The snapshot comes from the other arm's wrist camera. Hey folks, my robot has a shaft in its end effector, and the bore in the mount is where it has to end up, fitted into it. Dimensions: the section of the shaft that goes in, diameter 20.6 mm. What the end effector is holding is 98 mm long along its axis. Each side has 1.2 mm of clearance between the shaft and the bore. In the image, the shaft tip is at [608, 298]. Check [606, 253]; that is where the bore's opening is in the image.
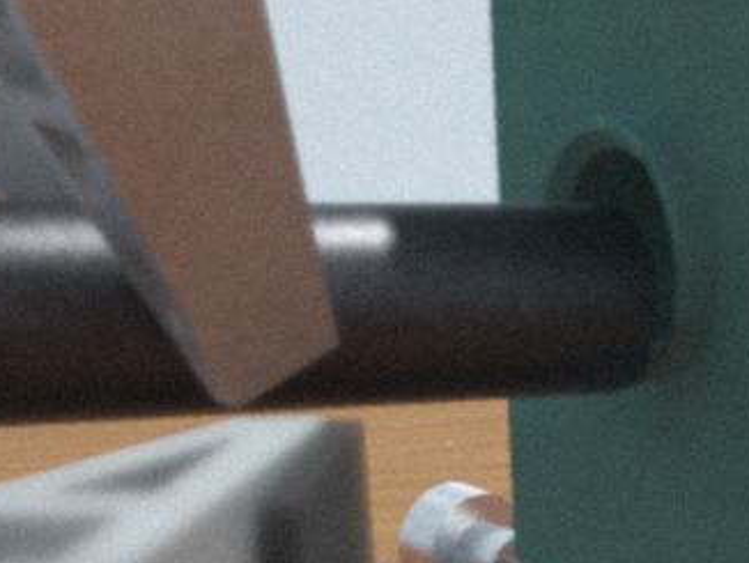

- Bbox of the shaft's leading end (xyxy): [562, 203, 657, 392]
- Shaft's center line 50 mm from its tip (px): [150, 310]
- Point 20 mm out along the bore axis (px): [444, 276]
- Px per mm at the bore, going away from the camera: 4.7
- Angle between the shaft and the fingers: 61°
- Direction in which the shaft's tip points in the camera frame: [0.80, -0.09, 0.59]
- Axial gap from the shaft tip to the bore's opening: 2.5 mm
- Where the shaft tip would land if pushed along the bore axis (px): [627, 295]
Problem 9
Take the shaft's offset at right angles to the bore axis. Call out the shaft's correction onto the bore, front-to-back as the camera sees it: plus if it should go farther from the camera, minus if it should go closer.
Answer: +2.9 mm
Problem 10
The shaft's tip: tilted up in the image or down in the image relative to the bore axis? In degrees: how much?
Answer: Down, 6°
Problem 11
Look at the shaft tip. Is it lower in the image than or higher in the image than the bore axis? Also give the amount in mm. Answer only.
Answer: Lower, 4.9 mm
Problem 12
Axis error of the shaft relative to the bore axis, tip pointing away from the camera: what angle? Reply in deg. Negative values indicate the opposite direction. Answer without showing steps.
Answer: -1
